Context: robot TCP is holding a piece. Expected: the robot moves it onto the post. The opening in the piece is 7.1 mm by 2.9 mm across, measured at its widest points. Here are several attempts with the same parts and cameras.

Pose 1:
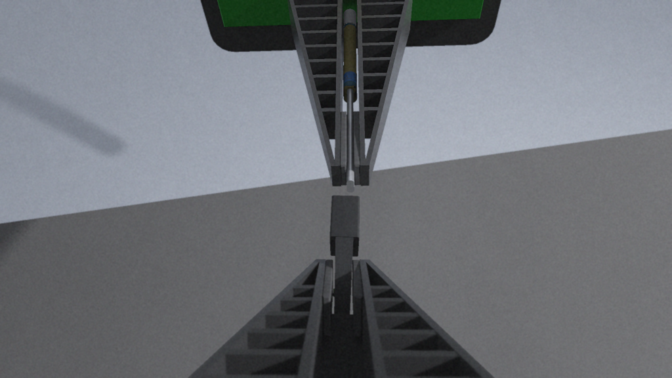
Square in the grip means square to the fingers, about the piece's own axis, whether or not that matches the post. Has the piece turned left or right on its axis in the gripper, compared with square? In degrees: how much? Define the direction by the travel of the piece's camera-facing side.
0°
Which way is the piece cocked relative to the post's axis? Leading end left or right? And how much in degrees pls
Right, 1°
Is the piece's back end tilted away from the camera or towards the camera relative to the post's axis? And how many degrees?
Away, 3°
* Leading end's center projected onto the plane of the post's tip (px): (345, 184)

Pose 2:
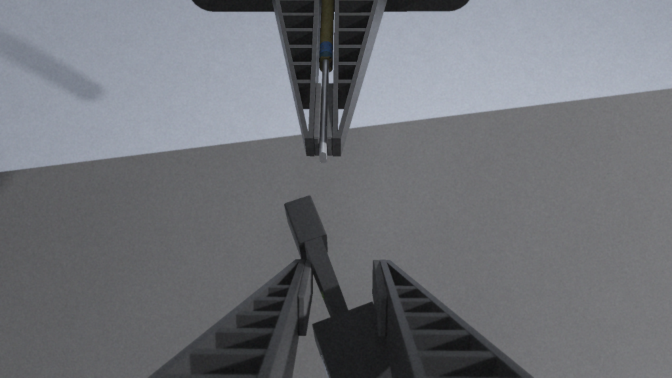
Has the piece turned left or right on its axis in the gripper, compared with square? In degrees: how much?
0°
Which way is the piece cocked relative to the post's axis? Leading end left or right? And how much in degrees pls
Left, 21°
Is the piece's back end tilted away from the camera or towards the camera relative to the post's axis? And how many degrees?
Towards, 2°
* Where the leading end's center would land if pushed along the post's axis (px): (302, 149)

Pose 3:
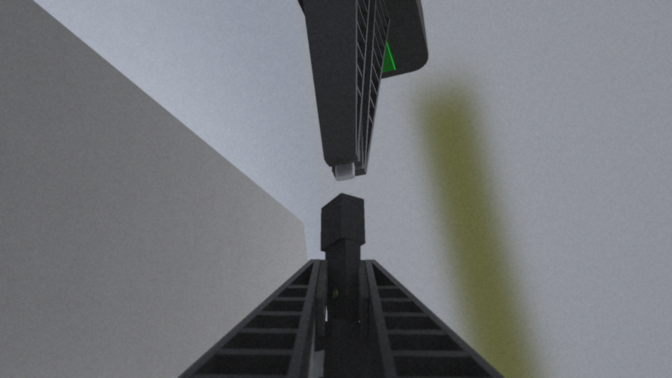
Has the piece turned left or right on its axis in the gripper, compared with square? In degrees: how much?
Right, 31°
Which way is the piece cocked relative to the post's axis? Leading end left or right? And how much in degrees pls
Left, 1°
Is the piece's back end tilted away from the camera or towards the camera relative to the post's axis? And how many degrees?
Away, 4°
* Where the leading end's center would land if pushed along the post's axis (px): (342, 176)

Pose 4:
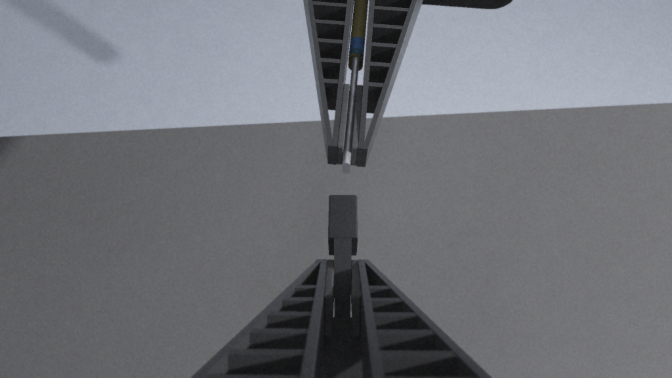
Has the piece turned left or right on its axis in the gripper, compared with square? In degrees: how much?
0°
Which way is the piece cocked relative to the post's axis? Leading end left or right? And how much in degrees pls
Left, 4°
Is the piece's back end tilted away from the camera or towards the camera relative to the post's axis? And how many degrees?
Towards, 3°
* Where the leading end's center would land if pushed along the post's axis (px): (345, 174)

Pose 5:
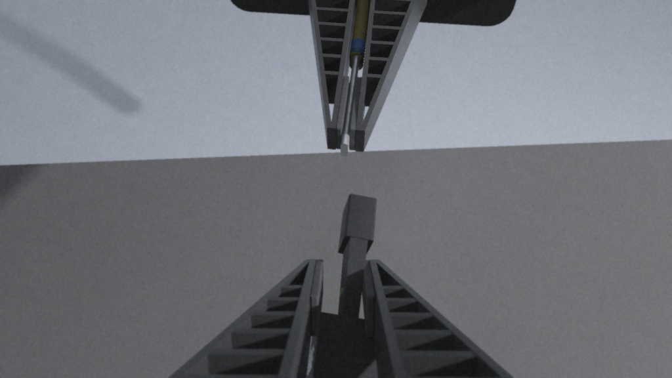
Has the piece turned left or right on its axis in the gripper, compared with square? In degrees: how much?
Right, 10°
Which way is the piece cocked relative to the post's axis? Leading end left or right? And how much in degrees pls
0°
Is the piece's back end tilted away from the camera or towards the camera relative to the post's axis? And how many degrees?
Away, 4°
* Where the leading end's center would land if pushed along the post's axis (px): (363, 160)

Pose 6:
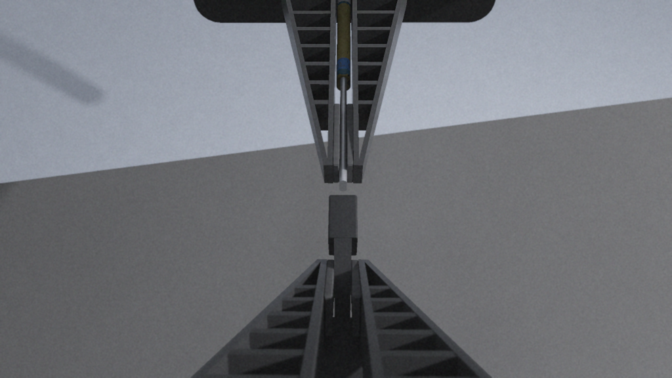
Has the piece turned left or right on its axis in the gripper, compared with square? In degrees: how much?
0°
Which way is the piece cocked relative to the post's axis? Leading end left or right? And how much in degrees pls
0°
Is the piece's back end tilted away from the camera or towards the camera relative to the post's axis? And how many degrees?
0°
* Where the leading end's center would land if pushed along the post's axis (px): (343, 186)

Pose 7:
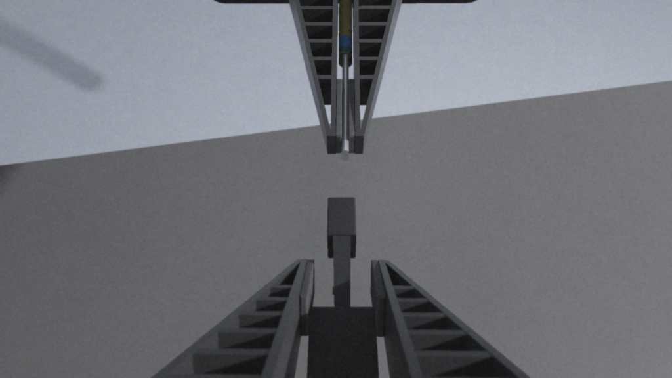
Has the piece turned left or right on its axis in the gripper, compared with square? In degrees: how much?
0°
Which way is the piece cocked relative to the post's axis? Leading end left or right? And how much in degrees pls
Left, 1°
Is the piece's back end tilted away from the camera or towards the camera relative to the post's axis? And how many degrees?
Towards, 10°
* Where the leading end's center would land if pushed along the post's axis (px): (341, 156)
